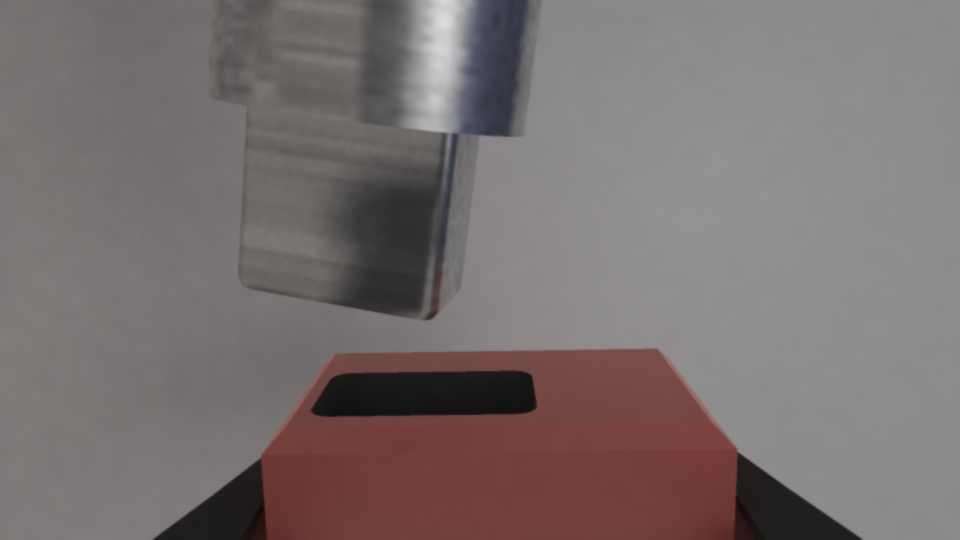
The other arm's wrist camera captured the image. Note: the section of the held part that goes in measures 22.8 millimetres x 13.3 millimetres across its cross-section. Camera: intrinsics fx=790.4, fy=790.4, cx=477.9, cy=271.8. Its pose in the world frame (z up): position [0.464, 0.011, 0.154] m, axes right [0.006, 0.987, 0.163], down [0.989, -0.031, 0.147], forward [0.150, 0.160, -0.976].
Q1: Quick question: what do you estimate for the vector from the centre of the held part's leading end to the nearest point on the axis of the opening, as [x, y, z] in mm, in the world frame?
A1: [-0.1, 7.9, 2.1]
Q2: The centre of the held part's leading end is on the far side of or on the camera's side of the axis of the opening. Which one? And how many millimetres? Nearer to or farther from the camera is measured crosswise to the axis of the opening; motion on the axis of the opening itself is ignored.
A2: far side, 2 mm
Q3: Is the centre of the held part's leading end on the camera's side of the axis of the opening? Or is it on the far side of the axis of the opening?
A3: far side
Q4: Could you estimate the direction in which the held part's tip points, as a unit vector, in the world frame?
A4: [0.99, -0.12, -0.10]
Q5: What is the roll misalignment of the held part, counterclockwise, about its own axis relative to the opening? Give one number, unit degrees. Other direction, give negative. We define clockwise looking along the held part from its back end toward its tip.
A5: -10.6
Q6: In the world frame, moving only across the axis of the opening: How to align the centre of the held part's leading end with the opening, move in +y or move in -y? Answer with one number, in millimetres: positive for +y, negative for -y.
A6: 8
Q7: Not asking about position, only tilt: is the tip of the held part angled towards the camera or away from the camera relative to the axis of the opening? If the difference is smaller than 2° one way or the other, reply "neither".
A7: away
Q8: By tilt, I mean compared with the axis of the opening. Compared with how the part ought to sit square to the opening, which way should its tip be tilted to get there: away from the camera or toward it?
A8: Toward it
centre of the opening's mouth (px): (427, 391)
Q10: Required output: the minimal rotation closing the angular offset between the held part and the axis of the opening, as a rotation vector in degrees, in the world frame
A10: [0, -4, 8]
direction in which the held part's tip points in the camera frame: [-0.12, 0.97, 0.23]
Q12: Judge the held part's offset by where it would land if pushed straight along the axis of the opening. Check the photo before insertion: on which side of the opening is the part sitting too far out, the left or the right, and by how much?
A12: The left, 8 mm
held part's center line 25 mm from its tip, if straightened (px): (341, 63)
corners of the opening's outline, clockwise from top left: (334, 373), (531, 370), (538, 414), (305, 417)
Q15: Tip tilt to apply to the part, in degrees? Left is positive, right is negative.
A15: -7.9°
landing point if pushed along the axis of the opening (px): (357, 391)
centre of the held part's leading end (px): (352, 290)
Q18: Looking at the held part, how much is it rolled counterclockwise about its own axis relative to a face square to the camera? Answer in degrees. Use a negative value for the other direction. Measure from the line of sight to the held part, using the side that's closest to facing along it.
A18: -19.2
